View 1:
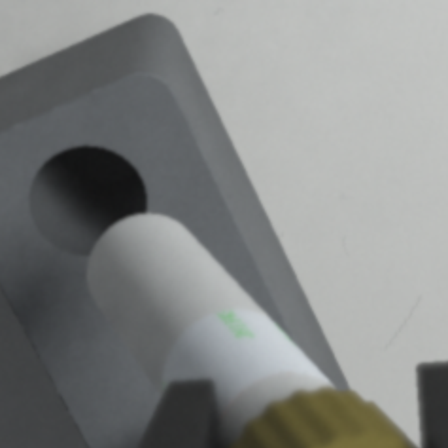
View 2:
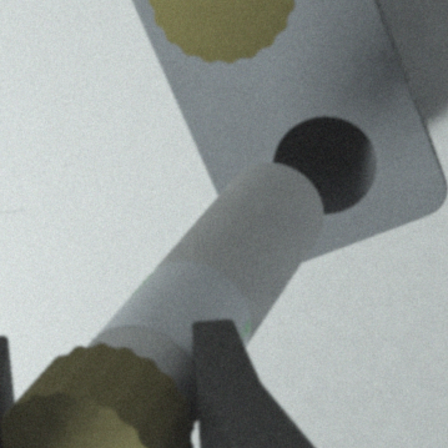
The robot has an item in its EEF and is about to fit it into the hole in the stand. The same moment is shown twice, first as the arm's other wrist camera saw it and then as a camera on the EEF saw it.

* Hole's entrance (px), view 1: (88, 201)
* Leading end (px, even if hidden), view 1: (142, 267)
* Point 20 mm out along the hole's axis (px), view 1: (79, 247)
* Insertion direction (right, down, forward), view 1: [-0.13, -0.30, 0.95]
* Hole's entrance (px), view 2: (324, 165)
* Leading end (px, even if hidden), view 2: (275, 209)
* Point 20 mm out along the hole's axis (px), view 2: (330, 208)
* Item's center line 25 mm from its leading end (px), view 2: (226, 272)
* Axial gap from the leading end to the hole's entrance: 24.9 mm
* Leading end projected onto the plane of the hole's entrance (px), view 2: (272, 156)
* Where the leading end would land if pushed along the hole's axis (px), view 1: (148, 209)

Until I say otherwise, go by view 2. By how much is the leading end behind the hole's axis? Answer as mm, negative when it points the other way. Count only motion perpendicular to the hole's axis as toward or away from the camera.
-2.5

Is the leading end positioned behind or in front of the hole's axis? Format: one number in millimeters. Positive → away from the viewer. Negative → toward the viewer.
-2.5

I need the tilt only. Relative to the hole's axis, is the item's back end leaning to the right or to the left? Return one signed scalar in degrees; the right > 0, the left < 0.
-17

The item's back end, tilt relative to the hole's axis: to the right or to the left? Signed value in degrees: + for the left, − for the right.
17

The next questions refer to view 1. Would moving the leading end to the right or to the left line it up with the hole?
Left

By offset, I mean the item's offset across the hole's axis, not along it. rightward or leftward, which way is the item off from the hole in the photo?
rightward
